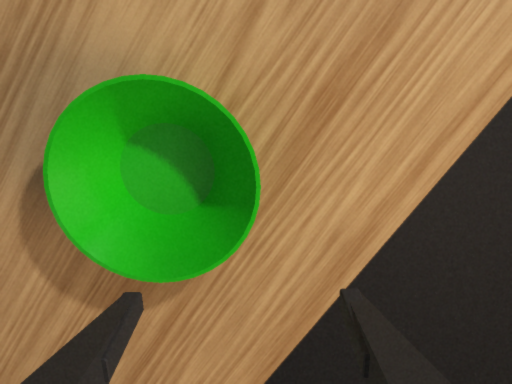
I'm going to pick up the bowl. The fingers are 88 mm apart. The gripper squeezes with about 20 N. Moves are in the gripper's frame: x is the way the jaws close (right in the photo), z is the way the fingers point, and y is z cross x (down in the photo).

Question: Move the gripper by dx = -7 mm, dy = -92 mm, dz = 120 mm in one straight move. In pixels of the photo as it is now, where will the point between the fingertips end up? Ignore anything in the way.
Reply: (233, 79)

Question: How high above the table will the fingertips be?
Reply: 66 mm

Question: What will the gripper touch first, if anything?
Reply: Nothing
